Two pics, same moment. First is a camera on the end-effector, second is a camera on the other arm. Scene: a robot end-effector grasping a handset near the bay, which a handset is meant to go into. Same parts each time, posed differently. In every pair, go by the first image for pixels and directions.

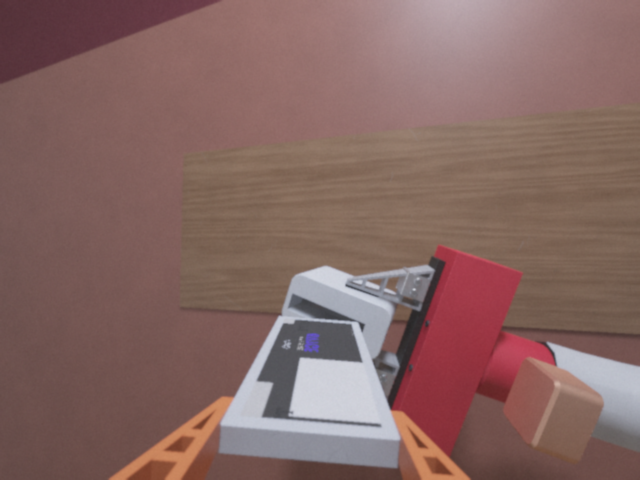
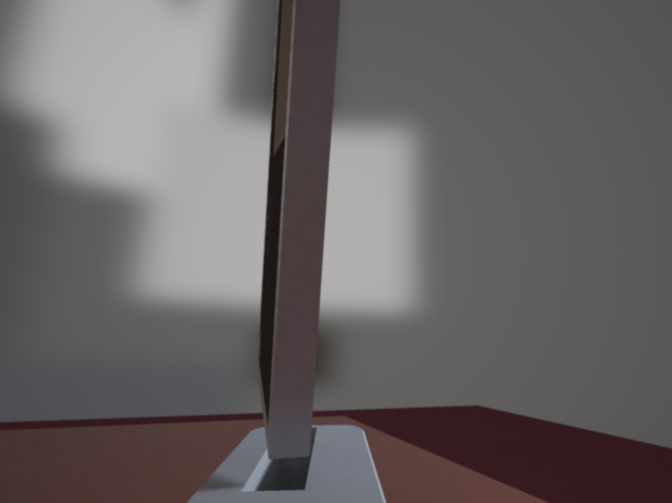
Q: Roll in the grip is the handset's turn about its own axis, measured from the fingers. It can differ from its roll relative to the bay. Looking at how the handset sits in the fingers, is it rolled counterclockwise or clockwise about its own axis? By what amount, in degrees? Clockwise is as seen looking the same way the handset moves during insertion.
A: 0°
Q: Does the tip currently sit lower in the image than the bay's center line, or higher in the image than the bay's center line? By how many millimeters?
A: Lower, 3.3 mm
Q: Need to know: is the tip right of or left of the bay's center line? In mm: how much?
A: Left, 0.8 mm
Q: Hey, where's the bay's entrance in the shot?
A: (324,316)
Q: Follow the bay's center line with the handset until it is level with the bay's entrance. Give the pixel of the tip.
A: (323,320)

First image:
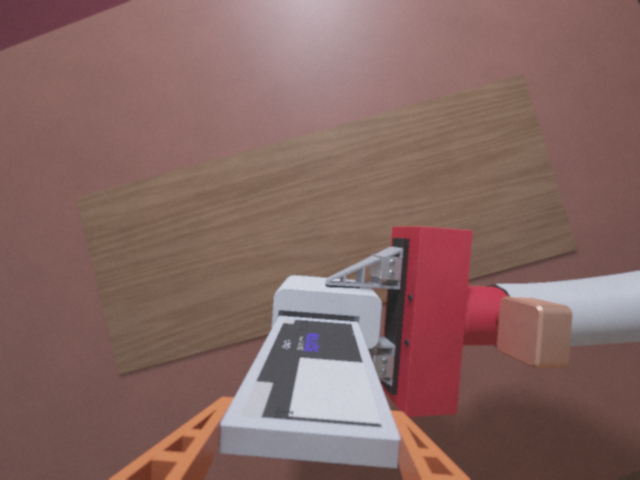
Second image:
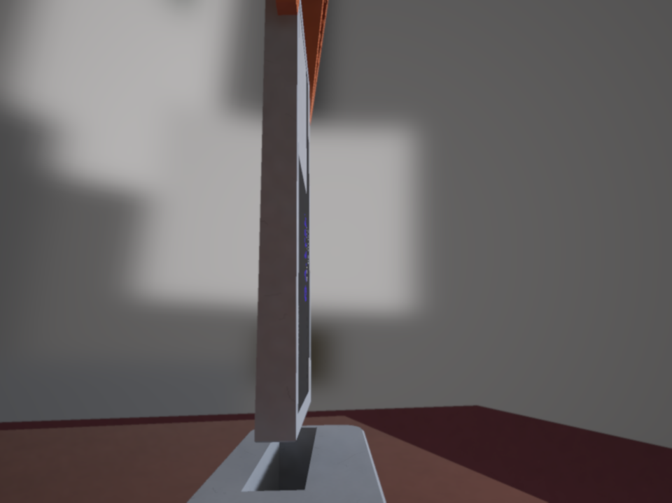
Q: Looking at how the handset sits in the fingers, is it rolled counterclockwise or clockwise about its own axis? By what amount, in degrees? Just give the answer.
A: 0°
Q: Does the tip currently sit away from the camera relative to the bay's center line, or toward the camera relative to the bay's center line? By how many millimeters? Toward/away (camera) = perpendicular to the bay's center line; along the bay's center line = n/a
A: 0.0 mm
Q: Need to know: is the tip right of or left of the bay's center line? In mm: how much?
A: 0.0 mm
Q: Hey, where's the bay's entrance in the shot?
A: (318,322)
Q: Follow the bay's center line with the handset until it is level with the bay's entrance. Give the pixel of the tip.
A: (318,322)

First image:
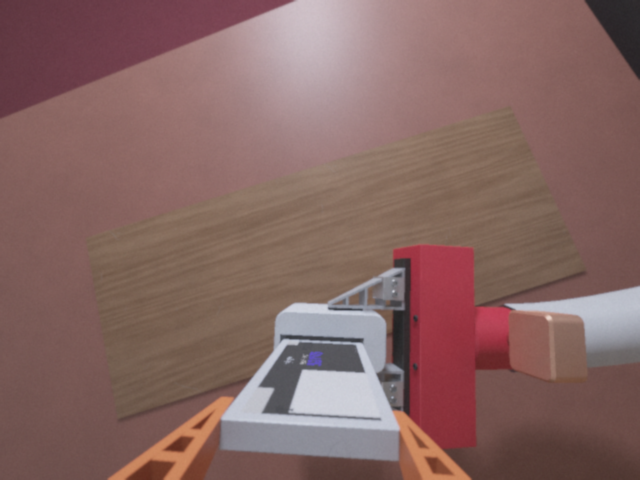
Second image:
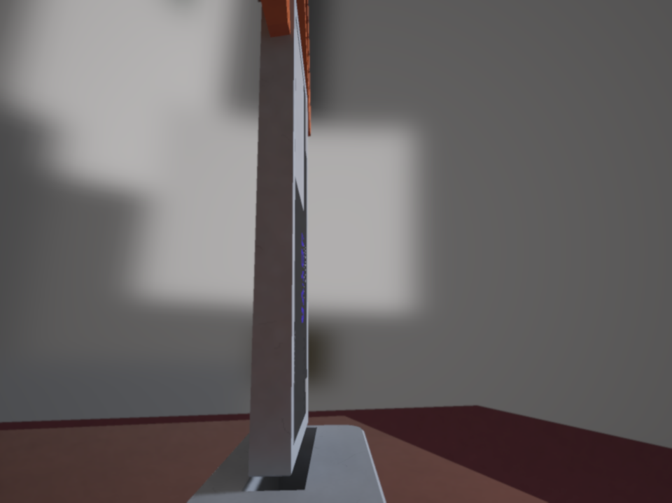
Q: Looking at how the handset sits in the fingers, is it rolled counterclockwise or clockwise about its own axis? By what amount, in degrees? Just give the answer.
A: Counterclockwise, 2°
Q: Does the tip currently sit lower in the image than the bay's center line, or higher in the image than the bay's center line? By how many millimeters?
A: Lower, 1.0 mm
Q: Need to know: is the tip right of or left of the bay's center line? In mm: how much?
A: Right, 0.8 mm
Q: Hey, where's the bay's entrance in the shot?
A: (321,345)
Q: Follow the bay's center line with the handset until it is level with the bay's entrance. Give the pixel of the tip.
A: (322,347)

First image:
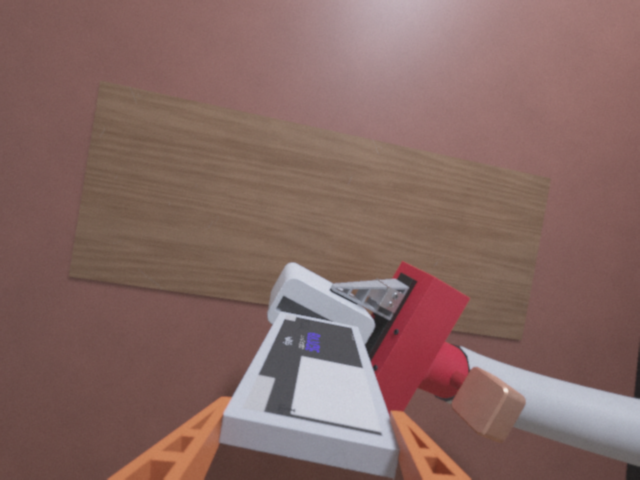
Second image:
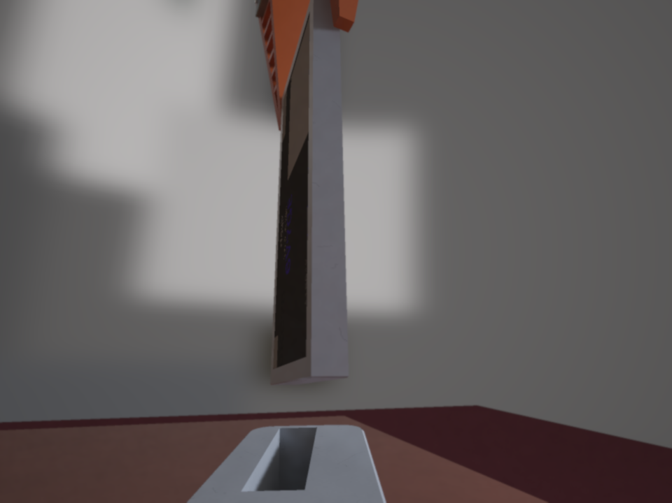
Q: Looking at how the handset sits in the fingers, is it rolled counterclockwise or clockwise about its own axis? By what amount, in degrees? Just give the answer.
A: Clockwise, 7°
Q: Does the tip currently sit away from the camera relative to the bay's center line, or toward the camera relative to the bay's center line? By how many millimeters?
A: Toward, 2.6 mm
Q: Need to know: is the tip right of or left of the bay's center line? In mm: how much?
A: Right, 2.4 mm
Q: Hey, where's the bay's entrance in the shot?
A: (313,321)
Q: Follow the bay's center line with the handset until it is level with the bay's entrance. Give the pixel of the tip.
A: (315,316)

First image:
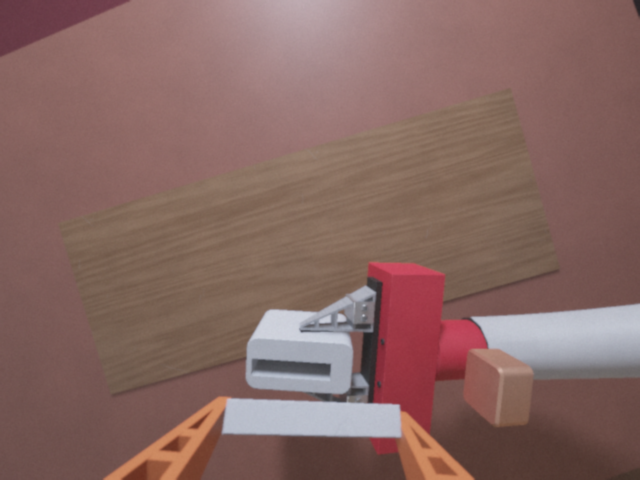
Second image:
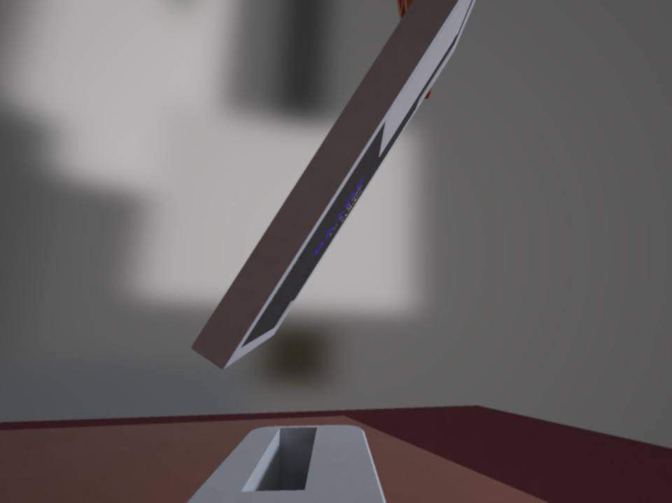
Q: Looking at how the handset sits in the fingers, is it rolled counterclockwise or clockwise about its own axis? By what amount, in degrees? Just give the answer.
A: Counterclockwise, 3°
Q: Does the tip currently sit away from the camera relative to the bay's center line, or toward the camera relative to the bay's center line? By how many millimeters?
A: Away, 14.2 mm
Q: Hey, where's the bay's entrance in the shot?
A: (291,369)
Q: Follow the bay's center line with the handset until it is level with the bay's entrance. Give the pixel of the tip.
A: (289,388)

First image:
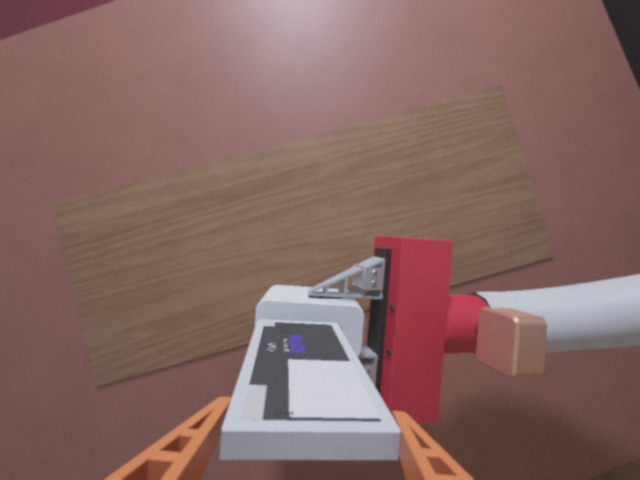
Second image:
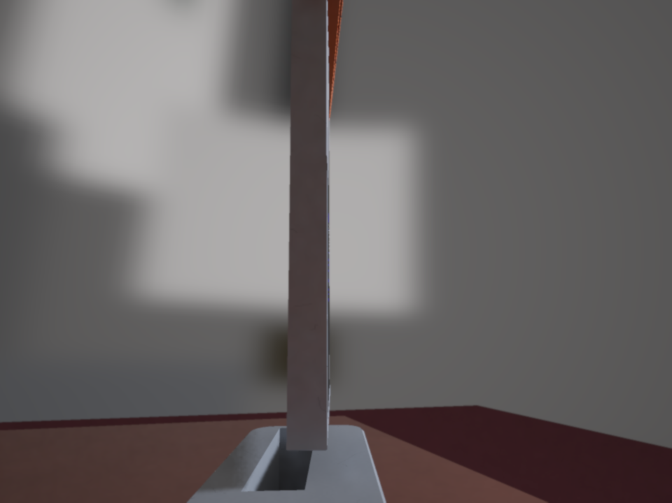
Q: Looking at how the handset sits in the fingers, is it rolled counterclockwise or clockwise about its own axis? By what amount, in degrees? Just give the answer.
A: 0°
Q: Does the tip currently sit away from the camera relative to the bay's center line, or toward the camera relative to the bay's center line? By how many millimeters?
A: Toward, 6.6 mm
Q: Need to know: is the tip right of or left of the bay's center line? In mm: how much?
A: Left, 2.7 mm
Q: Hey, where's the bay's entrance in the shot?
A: (300,333)
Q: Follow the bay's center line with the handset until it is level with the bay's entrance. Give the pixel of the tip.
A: (298,324)
